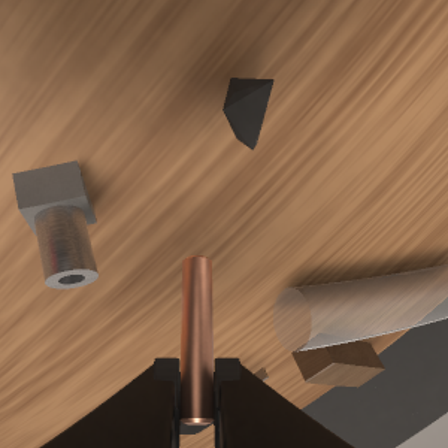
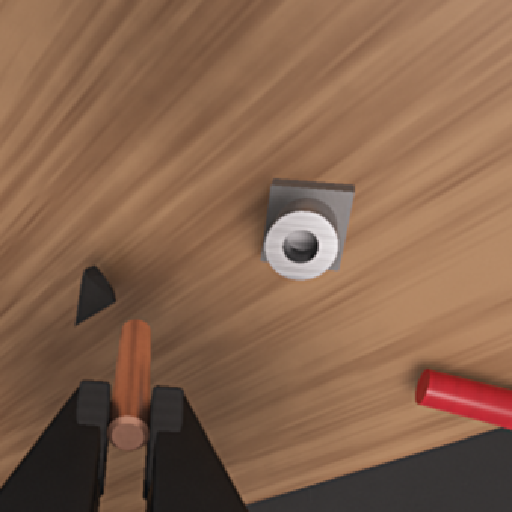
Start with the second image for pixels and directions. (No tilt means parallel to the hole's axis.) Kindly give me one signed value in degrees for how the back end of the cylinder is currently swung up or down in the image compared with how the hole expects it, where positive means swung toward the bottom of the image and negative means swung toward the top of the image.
+3.4°
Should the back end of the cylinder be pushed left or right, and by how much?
Left, 16.7°
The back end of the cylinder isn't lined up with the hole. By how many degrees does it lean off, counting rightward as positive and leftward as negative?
+16.7°
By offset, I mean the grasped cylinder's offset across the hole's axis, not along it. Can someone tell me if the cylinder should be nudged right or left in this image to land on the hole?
It should be nudged right.
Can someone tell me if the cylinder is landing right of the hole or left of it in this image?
It's landing left of it.
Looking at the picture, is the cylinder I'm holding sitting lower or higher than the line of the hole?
lower
